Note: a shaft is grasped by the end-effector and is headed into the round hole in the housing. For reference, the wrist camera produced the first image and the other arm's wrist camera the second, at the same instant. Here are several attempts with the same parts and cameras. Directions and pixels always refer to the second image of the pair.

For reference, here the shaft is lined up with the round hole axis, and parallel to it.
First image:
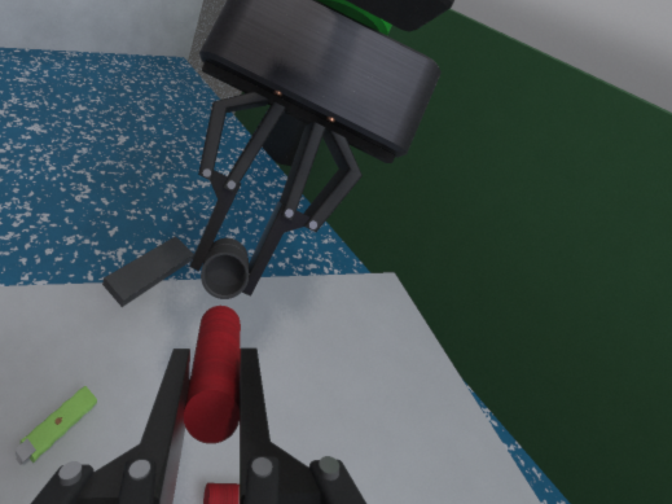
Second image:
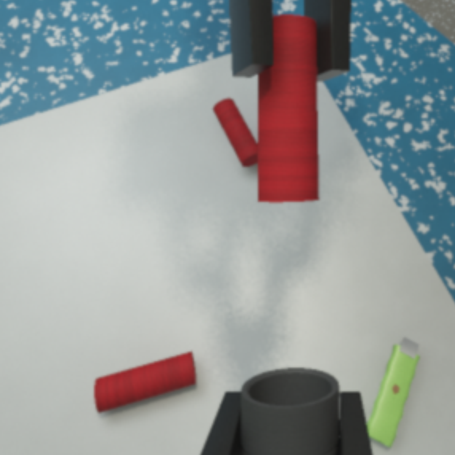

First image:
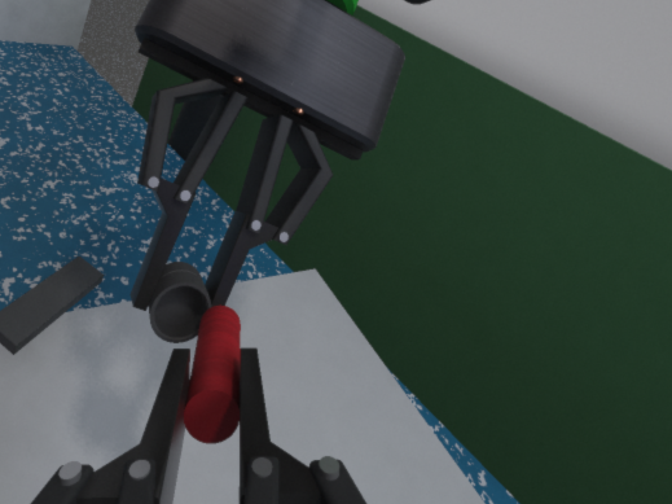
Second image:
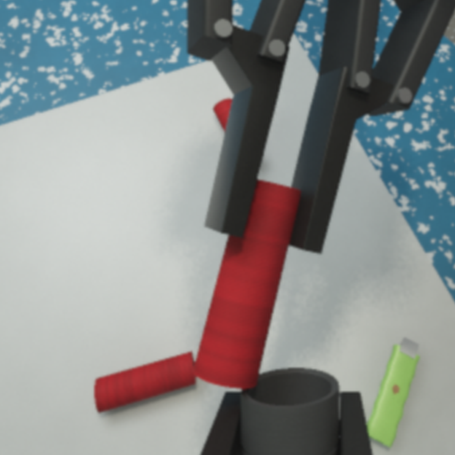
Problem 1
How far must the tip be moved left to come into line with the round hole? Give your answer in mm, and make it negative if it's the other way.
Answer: -16.9

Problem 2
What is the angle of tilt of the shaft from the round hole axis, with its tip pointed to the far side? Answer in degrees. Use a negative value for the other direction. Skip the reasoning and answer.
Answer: -5

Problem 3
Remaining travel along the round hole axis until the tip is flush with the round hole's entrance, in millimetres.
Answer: 3.4 mm
